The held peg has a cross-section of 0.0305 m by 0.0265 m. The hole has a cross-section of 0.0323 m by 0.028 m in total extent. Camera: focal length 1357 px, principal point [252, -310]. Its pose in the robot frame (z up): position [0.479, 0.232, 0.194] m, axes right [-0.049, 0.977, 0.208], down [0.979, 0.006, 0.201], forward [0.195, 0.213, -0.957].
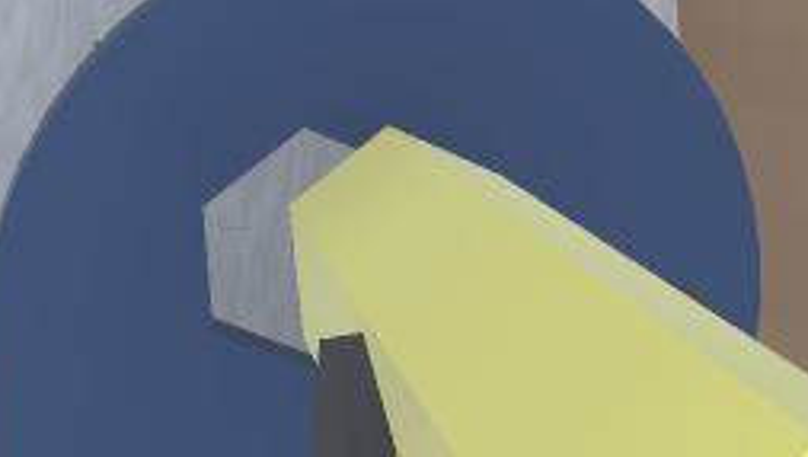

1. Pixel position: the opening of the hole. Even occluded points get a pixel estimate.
[314, 251]
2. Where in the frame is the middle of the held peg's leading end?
[401, 252]
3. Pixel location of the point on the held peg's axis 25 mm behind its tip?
[454, 311]
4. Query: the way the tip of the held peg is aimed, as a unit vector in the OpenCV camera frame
[-0.11, 0.16, 0.98]
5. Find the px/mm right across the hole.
7.5
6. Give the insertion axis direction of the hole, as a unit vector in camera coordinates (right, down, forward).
[-0.20, -0.01, 0.98]
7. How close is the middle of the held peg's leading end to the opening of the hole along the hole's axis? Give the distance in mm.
11.9 mm
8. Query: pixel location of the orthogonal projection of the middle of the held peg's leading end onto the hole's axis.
[338, 291]
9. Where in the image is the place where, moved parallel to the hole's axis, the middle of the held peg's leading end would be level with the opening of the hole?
[373, 215]
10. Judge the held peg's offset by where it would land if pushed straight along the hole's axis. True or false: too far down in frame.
False
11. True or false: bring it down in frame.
True
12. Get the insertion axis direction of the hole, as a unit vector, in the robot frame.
[0.19, 0.02, -0.98]
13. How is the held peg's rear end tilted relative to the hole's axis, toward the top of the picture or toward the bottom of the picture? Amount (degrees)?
9.8 deg up
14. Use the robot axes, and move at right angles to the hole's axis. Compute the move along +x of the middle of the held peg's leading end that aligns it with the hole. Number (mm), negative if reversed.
4.1
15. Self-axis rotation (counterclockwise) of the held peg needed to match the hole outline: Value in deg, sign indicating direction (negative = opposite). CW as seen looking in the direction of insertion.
0.0
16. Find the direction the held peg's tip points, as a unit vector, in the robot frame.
[0.35, 0.10, -0.93]
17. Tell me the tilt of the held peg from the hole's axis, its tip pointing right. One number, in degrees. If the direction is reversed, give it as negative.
4.6
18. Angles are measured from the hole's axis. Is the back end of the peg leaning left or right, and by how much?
Left, 4.6°
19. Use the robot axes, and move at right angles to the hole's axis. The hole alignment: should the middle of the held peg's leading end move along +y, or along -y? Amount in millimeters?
8.0 mm -y
